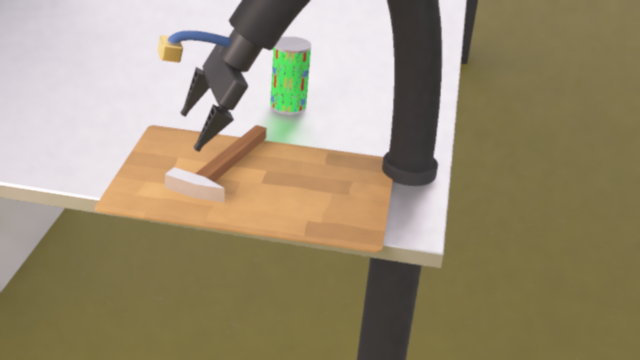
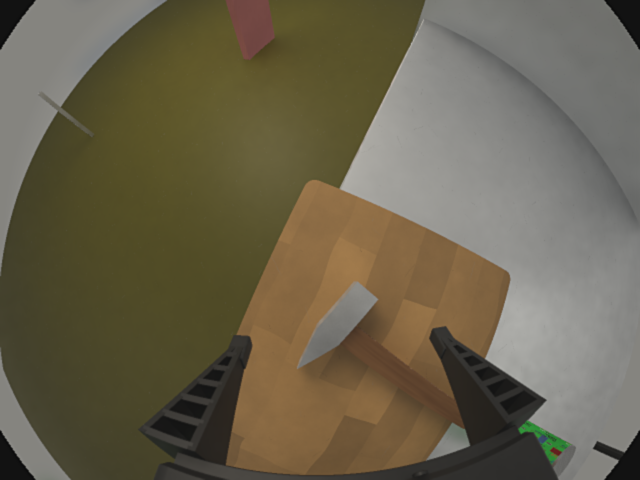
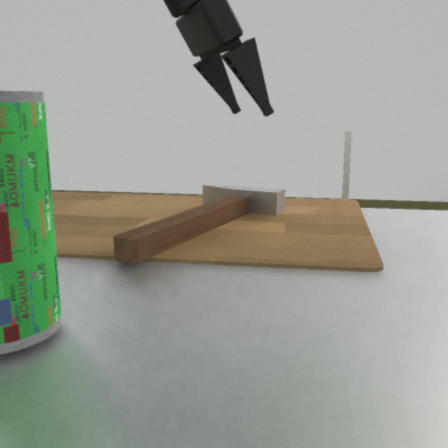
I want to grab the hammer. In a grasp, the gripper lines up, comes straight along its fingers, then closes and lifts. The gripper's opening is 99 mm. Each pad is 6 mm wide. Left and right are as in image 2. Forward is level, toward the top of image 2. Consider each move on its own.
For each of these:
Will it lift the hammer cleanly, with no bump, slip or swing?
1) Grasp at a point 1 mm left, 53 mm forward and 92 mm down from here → No
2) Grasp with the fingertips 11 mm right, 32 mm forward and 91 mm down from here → No
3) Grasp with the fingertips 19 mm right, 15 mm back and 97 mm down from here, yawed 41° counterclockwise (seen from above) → Yes
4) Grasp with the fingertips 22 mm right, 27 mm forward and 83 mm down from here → No
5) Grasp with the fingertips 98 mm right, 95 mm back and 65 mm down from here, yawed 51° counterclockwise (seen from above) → No
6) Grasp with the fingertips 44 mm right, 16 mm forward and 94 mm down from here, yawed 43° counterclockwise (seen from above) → No
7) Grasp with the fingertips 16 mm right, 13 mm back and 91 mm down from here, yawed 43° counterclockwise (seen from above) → Yes
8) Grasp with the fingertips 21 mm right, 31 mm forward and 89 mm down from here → No
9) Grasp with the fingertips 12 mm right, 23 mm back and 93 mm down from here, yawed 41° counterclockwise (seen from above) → Yes
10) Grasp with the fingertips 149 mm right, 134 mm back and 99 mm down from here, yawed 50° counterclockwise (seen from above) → No
